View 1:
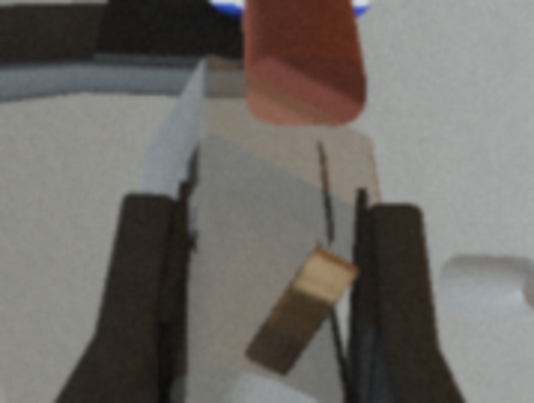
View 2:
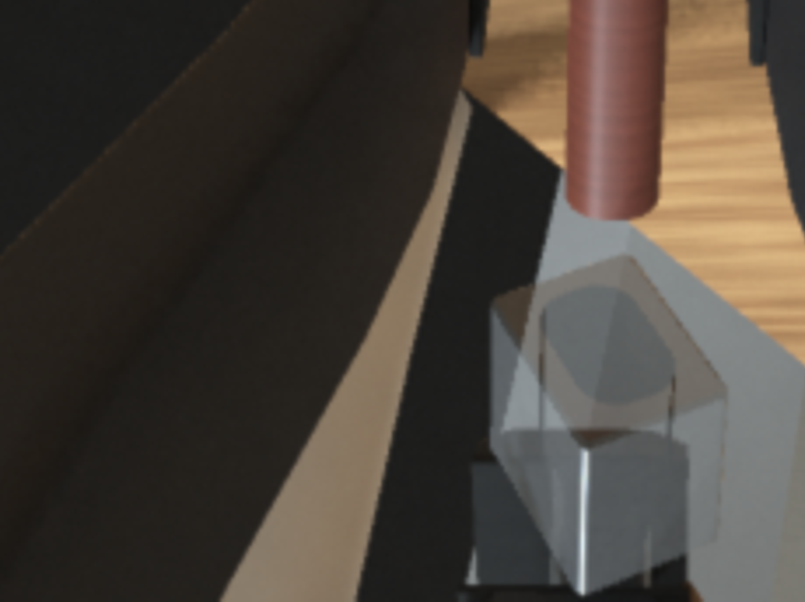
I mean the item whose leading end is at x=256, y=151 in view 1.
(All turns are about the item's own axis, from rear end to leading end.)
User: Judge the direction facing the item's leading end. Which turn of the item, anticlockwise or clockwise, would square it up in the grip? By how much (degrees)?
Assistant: 28.2° clockwise

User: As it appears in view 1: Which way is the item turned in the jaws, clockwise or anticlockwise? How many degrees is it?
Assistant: 28.2° clockwise

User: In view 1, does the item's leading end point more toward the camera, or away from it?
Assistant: away
